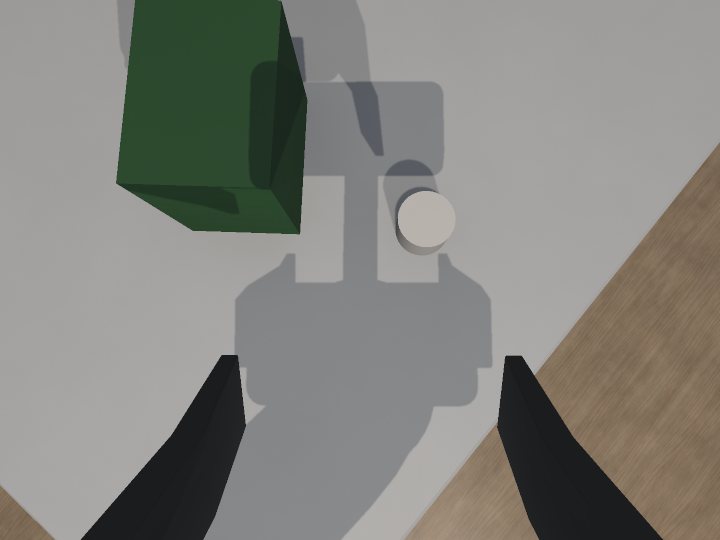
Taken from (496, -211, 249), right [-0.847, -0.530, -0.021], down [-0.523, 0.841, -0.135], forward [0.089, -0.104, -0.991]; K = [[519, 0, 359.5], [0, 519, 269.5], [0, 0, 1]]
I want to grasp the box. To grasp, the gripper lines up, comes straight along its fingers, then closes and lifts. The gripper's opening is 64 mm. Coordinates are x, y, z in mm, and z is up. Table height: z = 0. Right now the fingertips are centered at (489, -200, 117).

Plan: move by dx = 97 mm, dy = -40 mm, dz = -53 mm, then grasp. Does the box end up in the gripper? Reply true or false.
true

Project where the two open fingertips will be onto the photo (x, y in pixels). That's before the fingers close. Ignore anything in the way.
(121, 144) and (291, 143)

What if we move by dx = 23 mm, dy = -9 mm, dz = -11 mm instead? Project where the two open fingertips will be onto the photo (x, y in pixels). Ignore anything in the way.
(199, 315) and (431, 315)

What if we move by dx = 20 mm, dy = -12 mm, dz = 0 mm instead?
(202, 306) and (454, 306)

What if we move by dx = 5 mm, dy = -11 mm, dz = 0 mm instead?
(249, 344) and (505, 345)

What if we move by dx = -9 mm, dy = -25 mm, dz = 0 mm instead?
(325, 324) and (580, 325)

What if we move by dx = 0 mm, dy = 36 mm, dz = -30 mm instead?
(200, 486) and (414, 488)

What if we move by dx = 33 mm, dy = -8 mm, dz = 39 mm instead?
(63, 277) and (415, 276)

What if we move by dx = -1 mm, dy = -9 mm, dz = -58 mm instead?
(299, 355) and (477, 356)

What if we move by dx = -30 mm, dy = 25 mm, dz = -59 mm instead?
(313, 484) and (496, 485)
